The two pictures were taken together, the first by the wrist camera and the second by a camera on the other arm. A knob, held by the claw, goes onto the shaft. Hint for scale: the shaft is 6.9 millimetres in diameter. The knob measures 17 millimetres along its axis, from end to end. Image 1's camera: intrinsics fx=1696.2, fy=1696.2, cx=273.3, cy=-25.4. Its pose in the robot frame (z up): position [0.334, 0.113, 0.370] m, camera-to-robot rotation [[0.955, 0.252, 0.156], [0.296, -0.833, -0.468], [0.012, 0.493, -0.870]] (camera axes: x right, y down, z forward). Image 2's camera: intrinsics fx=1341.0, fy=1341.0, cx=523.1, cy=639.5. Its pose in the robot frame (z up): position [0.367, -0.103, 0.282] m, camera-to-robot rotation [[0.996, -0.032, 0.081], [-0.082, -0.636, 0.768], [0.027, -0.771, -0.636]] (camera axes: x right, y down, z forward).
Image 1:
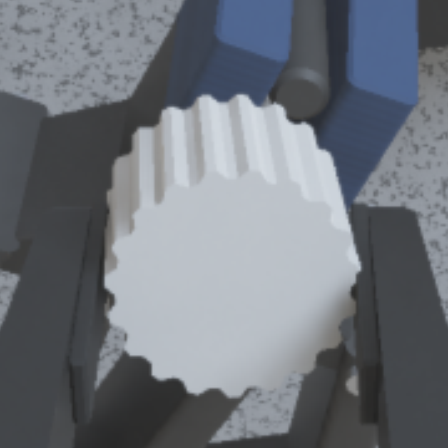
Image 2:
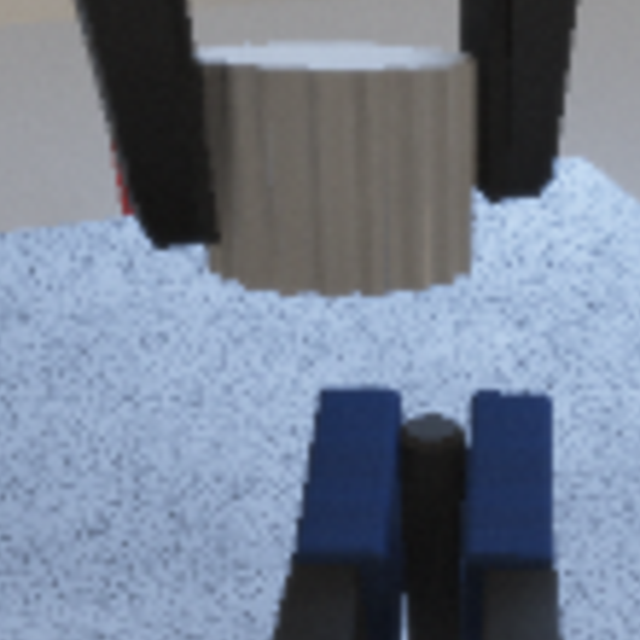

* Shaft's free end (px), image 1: (299, 97)
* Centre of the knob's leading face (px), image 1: (223, 201)
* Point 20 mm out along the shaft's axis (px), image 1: (301, 207)
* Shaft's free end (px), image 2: (431, 426)
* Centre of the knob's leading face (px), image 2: (342, 265)
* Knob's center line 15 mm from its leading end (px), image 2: (335, 85)
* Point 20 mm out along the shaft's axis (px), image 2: (424, 234)
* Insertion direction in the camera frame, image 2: [-0.01, 0.77, 0.64]
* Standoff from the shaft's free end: 18.4 mm
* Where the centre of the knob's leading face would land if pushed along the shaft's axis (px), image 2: (356, 442)
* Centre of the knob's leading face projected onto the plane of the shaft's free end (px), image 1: (227, 101)

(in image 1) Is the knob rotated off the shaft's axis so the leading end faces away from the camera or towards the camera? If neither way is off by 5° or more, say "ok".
Away

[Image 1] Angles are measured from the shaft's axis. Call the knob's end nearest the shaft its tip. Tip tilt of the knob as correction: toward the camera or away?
As correction, the tip should be tilted 10° toward the camera.

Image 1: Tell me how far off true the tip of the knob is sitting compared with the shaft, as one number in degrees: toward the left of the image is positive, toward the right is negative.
5°
